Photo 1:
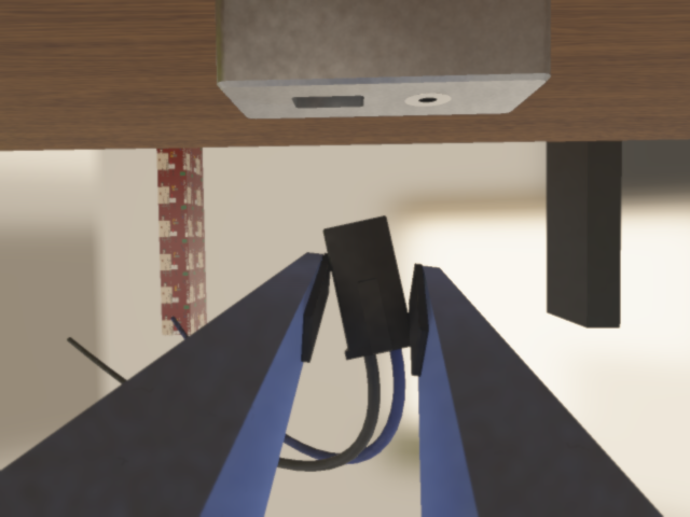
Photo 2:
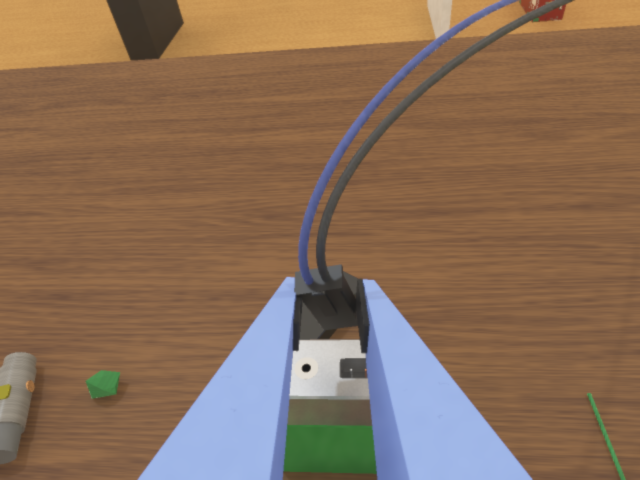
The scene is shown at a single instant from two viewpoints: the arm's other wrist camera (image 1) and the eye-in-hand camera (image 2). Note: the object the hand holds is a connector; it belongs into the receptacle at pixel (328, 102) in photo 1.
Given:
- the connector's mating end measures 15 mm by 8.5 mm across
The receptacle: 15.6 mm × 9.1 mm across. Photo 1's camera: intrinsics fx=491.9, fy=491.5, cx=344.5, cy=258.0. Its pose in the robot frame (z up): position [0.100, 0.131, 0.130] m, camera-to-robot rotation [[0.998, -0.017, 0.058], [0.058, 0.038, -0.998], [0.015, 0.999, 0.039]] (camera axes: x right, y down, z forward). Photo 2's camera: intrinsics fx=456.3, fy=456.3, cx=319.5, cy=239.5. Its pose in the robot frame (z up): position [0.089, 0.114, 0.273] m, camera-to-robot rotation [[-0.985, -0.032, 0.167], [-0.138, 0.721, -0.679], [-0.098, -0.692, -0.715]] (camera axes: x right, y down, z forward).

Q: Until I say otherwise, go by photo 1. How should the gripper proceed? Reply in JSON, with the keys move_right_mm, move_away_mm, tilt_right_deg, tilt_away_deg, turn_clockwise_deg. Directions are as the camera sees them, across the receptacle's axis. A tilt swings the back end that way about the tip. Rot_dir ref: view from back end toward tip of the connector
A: {"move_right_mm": -5.5, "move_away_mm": -6.2, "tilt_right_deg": -11, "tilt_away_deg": 9, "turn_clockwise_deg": 1}
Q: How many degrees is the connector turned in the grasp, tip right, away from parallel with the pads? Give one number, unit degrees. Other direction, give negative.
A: -19
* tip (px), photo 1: (354, 224)
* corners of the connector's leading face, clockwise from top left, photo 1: (321, 228), (386, 214), (385, 221), (325, 234)
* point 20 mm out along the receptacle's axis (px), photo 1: (330, 193)
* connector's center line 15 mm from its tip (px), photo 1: (368, 287)
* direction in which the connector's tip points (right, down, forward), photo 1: [-0.21, -0.97, 0.11]
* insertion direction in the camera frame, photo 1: [-0.01, -1.00, -0.04]
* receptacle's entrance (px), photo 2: (358, 368)
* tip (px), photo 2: (341, 318)
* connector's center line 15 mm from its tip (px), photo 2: (330, 300)
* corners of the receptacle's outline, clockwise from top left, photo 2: (339, 358), (376, 358), (377, 378), (339, 378)
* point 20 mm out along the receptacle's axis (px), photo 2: (356, 342)
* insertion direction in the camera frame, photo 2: [0.10, 0.69, 0.71]
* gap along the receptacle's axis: 27.0 mm
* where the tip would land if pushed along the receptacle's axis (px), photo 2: (345, 354)
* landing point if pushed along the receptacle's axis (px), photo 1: (353, 109)
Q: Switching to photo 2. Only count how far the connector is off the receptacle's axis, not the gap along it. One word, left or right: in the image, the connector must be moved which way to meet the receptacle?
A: right
